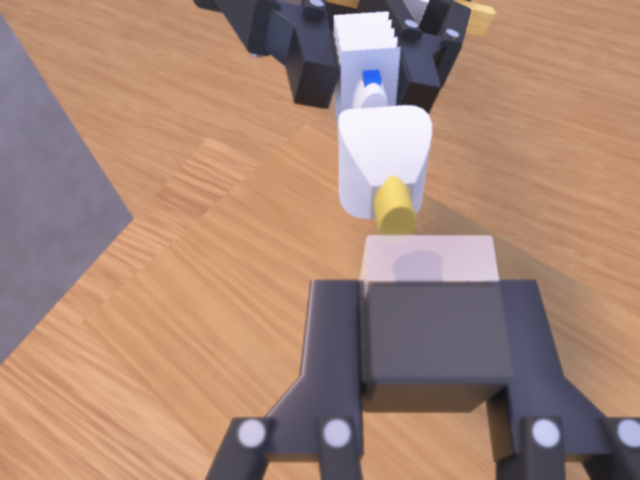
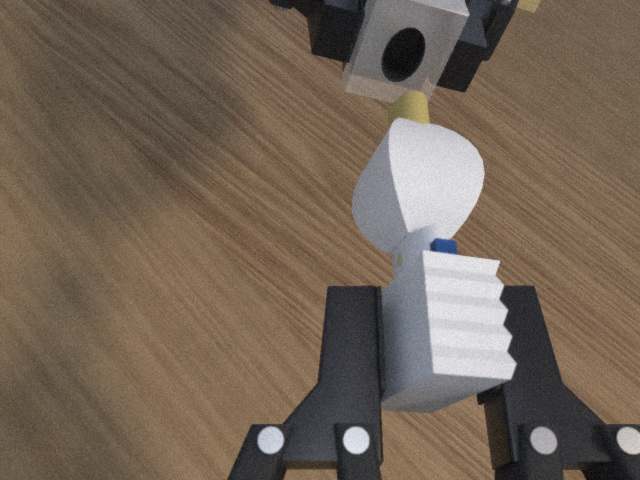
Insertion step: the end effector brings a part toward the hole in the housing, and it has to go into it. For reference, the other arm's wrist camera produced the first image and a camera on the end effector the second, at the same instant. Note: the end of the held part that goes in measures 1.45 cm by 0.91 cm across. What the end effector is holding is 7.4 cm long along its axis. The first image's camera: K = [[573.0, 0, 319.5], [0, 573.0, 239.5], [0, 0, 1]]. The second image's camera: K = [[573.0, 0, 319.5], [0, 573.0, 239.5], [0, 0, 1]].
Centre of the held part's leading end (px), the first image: (397, 227)
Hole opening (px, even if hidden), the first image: (417, 266)
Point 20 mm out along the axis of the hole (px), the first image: (411, 188)
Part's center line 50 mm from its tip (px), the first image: (369, 105)
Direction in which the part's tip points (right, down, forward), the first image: [0.08, 0.74, -0.67]
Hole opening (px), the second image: (403, 55)
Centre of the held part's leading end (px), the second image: (407, 108)
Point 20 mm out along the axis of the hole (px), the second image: (410, 97)
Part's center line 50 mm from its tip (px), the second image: (422, 285)
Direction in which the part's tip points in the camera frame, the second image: [0.00, -0.89, 0.46]
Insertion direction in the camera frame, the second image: [0.01, -0.73, 0.69]
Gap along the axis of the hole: 13.6 mm
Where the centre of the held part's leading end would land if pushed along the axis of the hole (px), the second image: (402, 80)
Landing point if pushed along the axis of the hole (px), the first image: (401, 279)
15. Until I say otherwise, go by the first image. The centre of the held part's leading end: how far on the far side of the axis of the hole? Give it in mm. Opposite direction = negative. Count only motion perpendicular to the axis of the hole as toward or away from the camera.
+6.5
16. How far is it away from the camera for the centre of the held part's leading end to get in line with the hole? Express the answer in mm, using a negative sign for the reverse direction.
-6.5
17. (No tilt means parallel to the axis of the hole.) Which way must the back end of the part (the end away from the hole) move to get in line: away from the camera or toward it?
Toward it
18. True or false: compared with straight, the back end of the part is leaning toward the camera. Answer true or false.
false
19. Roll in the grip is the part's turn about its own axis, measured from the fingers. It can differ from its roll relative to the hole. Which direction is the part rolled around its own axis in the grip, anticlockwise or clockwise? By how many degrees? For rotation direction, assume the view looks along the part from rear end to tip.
Clockwise, 17°
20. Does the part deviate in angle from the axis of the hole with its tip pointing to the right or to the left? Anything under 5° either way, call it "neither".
Right
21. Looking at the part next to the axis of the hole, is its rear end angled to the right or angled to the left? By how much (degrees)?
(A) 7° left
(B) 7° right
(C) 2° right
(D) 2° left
A
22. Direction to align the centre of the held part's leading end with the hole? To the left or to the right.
Right
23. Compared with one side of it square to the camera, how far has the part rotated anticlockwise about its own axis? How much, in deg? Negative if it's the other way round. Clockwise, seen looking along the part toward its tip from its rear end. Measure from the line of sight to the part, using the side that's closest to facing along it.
+13
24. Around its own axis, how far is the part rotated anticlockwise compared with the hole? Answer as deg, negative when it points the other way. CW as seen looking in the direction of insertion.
-1
